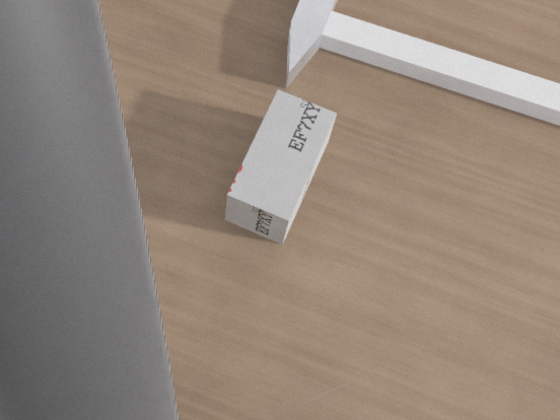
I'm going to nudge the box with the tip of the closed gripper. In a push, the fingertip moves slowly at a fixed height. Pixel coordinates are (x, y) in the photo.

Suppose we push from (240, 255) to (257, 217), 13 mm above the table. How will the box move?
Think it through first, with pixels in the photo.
In the photo, it goes mostly up.
The center of mass is at (280, 167). Projected to the push's height, it's at (279, 171).
The push's line passes through the center of mass.
Pushing up, through the center of mass, slides it with almost no turn.
Answer: It slides along with almost no turn.
